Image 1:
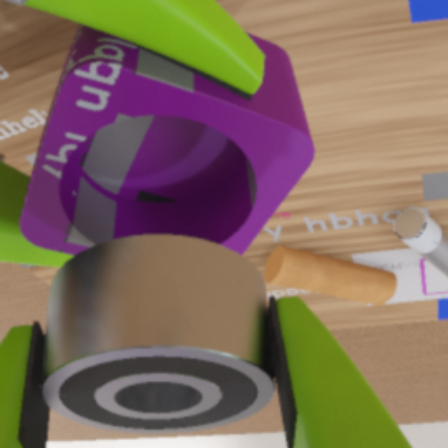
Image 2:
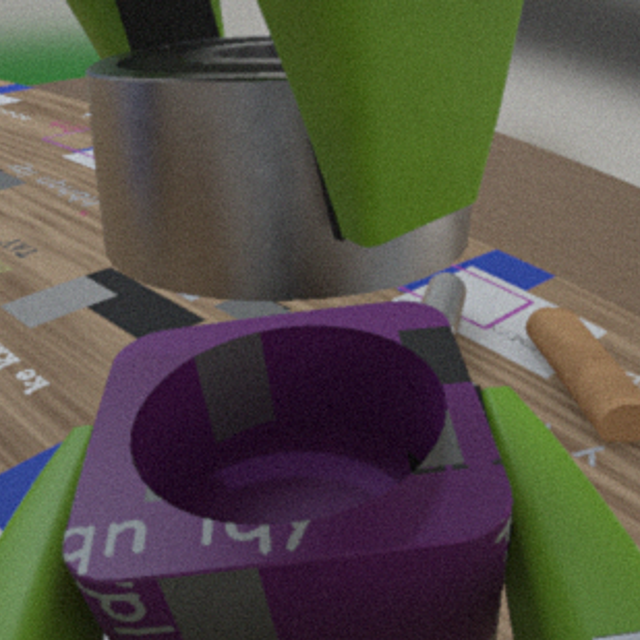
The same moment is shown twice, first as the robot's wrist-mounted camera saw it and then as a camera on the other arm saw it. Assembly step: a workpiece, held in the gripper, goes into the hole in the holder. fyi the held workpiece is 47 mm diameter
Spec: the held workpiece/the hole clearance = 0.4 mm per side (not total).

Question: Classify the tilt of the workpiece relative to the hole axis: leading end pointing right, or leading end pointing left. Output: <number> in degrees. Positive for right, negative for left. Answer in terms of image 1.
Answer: 0
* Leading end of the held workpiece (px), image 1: [157, 299]
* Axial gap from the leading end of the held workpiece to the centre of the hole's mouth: 28 mm
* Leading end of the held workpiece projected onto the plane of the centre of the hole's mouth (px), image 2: [310, 397]
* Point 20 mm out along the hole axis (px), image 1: [156, 257]
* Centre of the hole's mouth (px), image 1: [157, 195]
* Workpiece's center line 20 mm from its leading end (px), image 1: [158, 385]
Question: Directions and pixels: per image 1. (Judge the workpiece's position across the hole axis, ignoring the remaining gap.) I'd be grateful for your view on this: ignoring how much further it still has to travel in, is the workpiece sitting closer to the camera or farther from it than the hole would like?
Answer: farther
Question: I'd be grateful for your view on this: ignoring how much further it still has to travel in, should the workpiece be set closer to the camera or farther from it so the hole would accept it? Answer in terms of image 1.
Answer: closer
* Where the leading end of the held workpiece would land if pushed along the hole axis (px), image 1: [159, 208]
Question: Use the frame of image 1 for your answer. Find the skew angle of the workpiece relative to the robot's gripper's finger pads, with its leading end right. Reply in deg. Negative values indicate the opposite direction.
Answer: 3
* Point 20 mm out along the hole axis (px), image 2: [265, 290]
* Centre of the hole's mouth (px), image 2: [285, 408]
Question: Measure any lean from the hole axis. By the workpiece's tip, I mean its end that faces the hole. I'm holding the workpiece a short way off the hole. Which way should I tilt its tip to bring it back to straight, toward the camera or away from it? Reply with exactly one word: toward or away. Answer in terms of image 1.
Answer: away
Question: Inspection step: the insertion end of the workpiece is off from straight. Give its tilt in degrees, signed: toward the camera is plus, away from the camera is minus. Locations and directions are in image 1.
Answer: 7°
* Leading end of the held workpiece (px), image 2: [286, 223]
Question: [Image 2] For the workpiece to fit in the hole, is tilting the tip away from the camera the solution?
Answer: Yes
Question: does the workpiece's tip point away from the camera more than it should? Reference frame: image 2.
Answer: no
